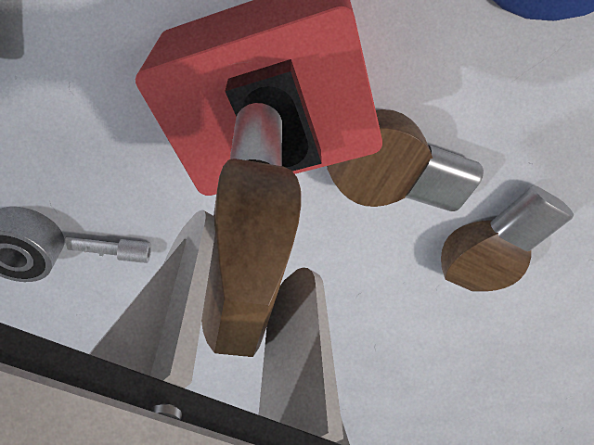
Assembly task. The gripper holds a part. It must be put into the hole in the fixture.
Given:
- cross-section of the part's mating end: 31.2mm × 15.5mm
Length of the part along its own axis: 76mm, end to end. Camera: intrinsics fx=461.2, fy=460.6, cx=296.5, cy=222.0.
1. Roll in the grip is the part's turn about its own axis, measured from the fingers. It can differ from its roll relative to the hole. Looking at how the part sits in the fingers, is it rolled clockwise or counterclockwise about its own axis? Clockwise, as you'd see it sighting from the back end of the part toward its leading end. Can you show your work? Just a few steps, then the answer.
Across its leading end, its midline runs from x=234, y=136 to x=276, y=144
Square in the fingers, that would run from x=237, y=129 to x=272, y=151
So it's rolled about 26° counterclockwise
Answer: counterclockwise

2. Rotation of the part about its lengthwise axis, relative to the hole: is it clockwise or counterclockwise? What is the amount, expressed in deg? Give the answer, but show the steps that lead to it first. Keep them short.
Across its leading end, its midline runs from x=234, y=136 to x=276, y=144
Matched to the hole, that would run from x=235, y=145 to x=275, y=134
So it's rolled about 30° clockwise
Answer: clockwise, 30°

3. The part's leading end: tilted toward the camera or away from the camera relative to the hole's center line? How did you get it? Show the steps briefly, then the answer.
If it were straight, the part would be seen about 32° from end-on
It's seen about 35° from end-on
Its back end leans 35 - 32 = 3° away from the camera, so its leading end points toward the camera
Answer: toward

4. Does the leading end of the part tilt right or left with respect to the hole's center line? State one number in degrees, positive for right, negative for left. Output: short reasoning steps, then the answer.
Leading end at x=255, y=140
50 mm back along its center line: x=246, y=248
If it were straight, that would be at x=242, y=240
The difference has a component of 4.5 px right
At about 3.75 px/mm, that's 4.5 / 3.75 = 1.2 mm
Its back end leans asin(1.2 / 50) = 1° that way, so its leading end points left
Answer: -1

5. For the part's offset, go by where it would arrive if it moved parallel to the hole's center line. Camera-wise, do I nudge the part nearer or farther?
farther

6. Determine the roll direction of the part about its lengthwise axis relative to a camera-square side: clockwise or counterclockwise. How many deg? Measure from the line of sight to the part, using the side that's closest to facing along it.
clockwise, 5°

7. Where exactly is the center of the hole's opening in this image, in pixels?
x=276, y=129

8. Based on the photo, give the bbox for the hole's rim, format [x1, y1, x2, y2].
[242, 86, 308, 167]

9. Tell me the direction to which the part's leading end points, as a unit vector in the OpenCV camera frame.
[-0.02, -0.71, 0.70]

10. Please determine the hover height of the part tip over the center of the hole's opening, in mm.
14.3 mm

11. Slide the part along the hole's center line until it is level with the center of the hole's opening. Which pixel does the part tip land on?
x=258, y=119

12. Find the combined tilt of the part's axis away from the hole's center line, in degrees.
3°
